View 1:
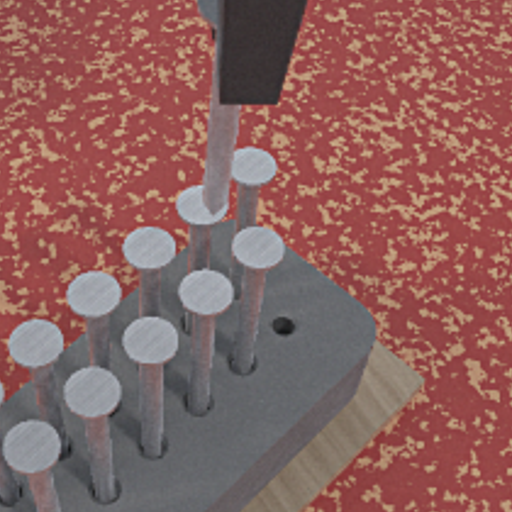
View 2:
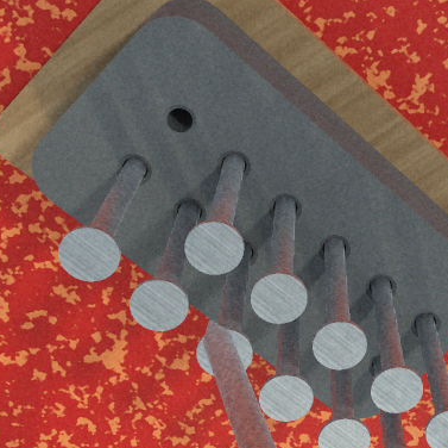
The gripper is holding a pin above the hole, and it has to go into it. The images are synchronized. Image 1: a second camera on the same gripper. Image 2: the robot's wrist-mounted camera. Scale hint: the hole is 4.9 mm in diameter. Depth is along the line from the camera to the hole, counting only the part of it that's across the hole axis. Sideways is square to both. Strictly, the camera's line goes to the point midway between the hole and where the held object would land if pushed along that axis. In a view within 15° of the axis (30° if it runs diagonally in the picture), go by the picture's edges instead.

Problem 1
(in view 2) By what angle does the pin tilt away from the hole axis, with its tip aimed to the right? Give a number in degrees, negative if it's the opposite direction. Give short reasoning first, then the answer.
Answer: Tip at (210, 321)
30 mm back along its center line: (249, 426)
If it were straight, that would be at (187, 433)
The difference has a component of 57.1 px to the right
At about 8.02 px/mm, that's 57.1 / 8.02 = 7.1 mm
Its tail end leans asin(7.1 / 30) = 14° that way, so its tip points to the left
So: -14

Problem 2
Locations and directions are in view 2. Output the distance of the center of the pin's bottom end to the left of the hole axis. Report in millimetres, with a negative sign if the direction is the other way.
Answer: -15.0

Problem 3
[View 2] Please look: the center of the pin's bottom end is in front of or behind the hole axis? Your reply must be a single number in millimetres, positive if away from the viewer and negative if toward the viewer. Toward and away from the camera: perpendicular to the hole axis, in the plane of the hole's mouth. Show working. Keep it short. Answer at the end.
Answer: View 2: tip at (210, 321), hole at (179, 121)
View 1: tip at (213, 213), hole at (283, 324)
Let g be the gap along the axis, d the offset away from view 2's camera, and s the offset to the right in view 2
s ≈ 15.0 mm
In view 2 it looks 26.0 mm out along the axis: 0.3 g + 0.95 d - 0.12 s = 26.0
In view 1 it looks 16.1 mm out along the axis: 0.54 g + 0.11 d - 0.83 s = 16.1
Solving: g = 50.1 mm, d = 13.4 mm
So: 13.4
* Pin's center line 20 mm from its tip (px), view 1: (219, 161)
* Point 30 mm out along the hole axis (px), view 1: (300, 241)
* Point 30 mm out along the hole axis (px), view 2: (156, 171)
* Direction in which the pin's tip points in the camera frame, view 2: [-0.39, -0.35, 0.85]
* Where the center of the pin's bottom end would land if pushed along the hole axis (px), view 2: (234, 205)
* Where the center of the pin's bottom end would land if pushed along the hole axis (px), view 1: (202, 360)
